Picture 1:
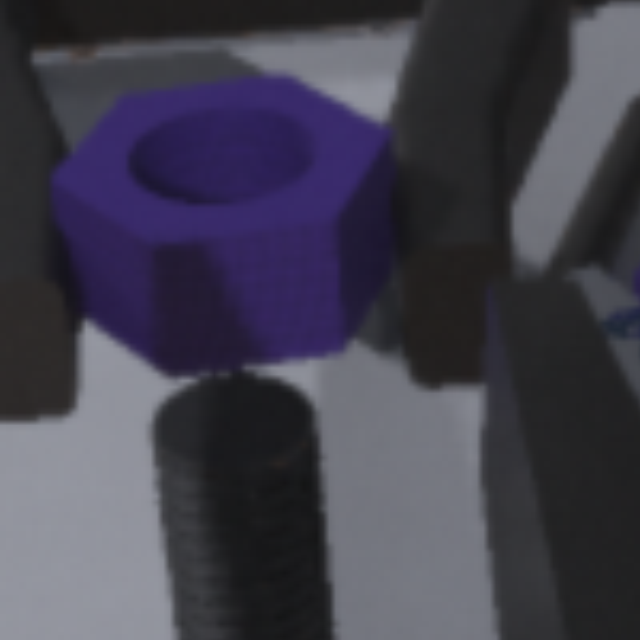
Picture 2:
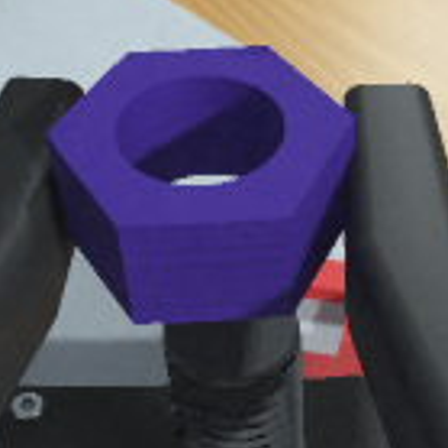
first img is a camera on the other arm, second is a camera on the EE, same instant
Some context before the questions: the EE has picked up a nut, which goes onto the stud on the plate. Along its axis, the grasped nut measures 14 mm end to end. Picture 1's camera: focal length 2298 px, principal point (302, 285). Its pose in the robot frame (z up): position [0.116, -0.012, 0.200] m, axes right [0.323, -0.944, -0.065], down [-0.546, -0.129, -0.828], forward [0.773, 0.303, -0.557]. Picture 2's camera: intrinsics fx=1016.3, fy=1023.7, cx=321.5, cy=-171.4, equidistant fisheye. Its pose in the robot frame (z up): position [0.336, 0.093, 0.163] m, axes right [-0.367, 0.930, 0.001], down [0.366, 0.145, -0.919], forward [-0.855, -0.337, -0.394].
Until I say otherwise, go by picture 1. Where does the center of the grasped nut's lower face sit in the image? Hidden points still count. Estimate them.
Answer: (236, 286)

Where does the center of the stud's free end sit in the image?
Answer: (233, 418)

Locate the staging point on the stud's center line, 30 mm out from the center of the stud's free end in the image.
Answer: (204, 137)

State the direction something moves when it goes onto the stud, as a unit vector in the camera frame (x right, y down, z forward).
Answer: [0.07, 0.83, 0.56]

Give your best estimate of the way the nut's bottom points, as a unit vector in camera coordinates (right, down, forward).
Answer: [0.07, 0.83, 0.56]

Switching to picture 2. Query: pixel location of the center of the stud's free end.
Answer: (230, 327)

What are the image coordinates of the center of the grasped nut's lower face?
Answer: (208, 227)

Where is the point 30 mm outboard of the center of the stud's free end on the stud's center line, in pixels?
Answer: (213, 124)

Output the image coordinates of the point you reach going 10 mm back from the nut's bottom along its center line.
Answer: (202, 155)

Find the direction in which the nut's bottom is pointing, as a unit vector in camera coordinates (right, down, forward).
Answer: [0.00, 0.92, 0.40]

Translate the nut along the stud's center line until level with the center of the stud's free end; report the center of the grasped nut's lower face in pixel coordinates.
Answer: (218, 320)

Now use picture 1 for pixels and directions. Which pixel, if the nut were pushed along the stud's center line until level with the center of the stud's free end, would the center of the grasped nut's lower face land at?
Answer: (249, 423)

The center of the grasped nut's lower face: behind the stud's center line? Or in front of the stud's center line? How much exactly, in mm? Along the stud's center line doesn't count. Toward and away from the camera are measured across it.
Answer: In front, 1 mm

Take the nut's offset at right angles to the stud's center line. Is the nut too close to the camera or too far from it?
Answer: Too close

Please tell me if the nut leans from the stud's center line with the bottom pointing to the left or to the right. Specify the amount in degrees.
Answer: Right, 0.1 degrees
